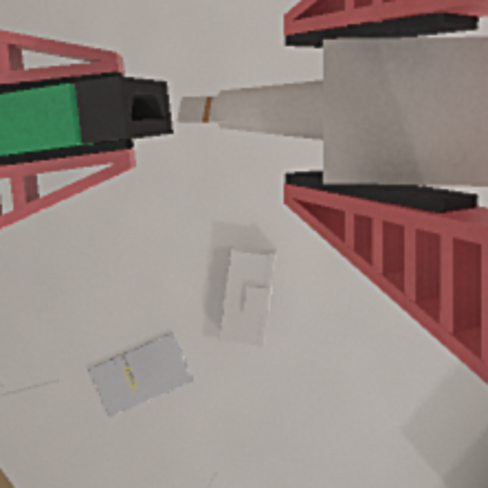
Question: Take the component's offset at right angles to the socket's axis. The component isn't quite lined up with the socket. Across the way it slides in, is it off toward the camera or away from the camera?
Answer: toward
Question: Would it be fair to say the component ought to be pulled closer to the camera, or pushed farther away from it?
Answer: pushed
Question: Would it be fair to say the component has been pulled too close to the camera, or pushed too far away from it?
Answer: pulled
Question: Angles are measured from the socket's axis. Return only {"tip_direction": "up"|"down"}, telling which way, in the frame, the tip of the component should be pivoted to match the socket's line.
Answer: {"tip_direction": "down"}
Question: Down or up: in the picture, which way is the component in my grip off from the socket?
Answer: down
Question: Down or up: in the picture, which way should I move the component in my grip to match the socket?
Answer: up
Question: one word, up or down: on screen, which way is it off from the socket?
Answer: down
